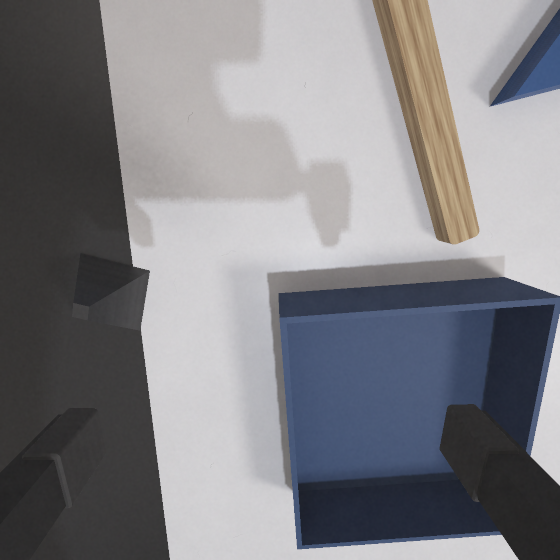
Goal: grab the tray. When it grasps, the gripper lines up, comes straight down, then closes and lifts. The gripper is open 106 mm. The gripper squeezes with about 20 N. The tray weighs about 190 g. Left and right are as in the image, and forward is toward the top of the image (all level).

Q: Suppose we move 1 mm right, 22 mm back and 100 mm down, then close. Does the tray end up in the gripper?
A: Yes.

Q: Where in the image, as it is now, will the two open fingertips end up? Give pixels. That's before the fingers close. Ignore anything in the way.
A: (194, 342) and (355, 341)

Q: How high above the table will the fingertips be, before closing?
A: 28 mm
